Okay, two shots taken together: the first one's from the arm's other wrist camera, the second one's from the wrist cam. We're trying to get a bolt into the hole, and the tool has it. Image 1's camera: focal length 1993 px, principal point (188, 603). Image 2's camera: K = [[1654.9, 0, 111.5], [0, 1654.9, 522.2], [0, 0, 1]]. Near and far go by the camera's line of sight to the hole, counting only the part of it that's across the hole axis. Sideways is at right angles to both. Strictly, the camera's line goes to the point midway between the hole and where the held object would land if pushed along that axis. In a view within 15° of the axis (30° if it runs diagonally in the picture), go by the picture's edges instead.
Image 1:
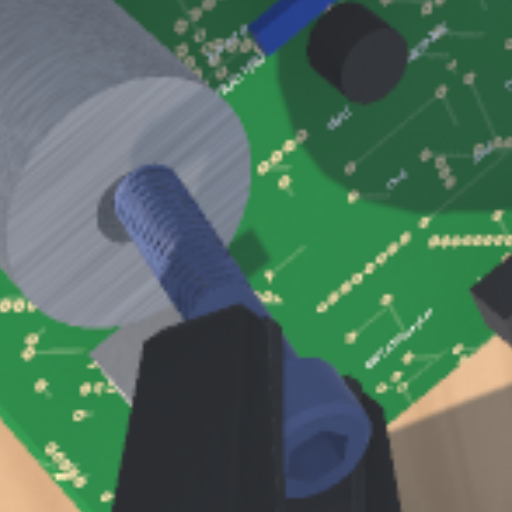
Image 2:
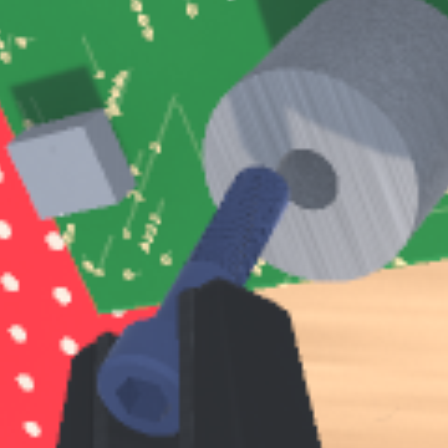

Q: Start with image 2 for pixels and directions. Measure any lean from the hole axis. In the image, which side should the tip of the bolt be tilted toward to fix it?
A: Right

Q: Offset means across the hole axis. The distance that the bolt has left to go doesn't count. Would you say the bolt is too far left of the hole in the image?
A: Yes

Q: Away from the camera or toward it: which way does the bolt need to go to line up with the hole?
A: toward
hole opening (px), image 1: (132, 207)
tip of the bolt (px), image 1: (145, 192)
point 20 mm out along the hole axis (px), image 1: (280, 358)
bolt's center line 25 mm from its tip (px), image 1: (305, 439)
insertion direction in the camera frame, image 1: [-0.49, -0.60, 0.63]
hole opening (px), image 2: (307, 179)
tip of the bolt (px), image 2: (262, 189)
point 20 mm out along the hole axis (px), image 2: (196, 303)
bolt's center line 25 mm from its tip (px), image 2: (151, 386)
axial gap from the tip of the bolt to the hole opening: 3 mm
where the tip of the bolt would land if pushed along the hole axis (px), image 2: (276, 174)
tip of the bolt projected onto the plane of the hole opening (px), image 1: (126, 173)

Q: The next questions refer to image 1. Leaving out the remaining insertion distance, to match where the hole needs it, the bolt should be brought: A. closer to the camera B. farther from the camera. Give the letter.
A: B
